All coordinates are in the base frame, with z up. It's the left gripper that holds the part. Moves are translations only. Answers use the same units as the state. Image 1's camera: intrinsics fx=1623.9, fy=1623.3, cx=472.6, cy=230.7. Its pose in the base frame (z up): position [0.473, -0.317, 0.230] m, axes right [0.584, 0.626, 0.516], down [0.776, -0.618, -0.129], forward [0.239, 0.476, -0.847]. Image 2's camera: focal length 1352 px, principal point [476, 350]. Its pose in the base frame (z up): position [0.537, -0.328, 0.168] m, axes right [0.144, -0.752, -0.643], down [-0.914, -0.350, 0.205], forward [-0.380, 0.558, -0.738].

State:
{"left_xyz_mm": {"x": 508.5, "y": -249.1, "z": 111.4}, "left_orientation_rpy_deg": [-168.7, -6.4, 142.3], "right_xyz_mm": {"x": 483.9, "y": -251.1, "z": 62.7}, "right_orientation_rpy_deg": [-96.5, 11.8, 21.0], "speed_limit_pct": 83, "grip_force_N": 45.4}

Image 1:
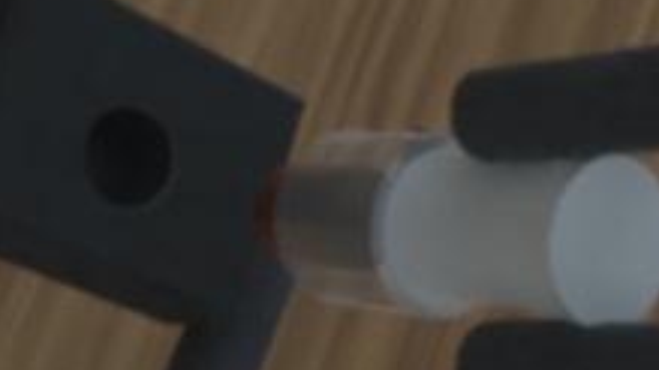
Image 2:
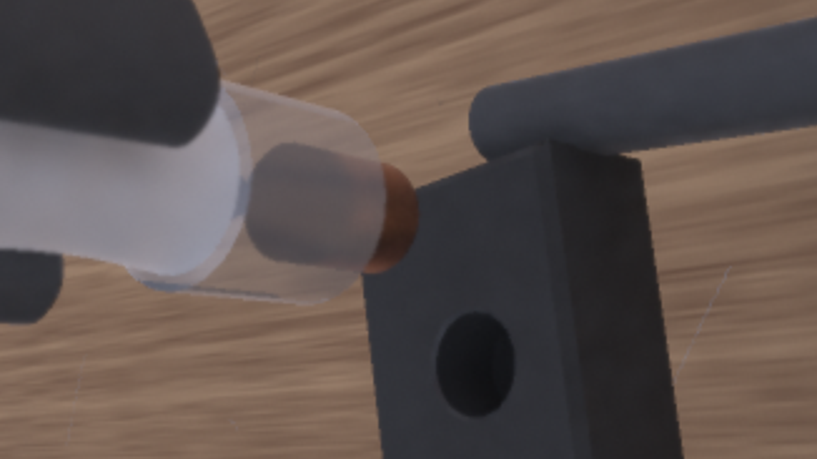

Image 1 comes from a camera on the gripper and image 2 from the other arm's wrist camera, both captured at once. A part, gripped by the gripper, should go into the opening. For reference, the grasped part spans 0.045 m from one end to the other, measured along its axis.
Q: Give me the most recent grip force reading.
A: 45.4 N
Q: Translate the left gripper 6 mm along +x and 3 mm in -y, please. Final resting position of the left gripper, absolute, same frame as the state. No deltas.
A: {"x": 514.5, "y": -252.1, "z": 111.4}
